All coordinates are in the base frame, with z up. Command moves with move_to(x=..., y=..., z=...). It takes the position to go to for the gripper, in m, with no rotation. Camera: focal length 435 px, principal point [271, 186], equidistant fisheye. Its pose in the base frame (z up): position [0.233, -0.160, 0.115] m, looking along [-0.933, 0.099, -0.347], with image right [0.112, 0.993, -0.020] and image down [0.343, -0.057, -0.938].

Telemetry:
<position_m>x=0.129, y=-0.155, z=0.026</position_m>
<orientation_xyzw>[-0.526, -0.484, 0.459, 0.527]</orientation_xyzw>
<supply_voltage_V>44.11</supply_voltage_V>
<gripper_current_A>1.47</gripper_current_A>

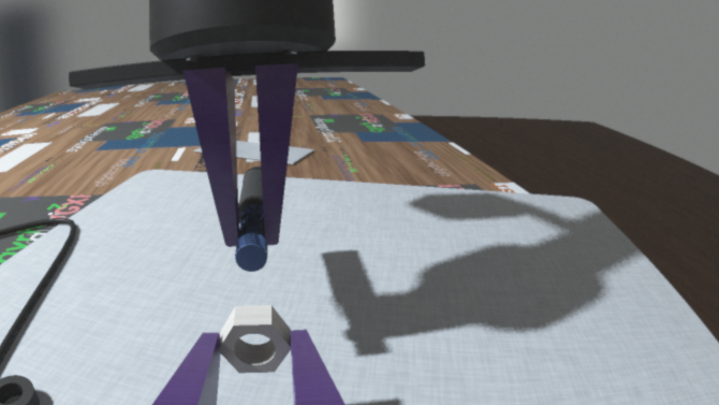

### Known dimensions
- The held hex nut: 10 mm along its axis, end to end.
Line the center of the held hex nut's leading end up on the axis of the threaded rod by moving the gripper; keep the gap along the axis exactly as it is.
move_to(x=0.129, y=-0.157, z=0.038)
